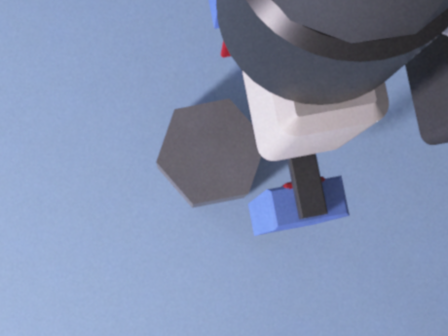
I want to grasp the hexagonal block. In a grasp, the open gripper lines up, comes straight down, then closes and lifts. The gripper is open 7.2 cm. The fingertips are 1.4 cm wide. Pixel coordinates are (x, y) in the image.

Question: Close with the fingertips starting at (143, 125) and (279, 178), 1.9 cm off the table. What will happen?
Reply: It's held firmly, and lifts cleanly.
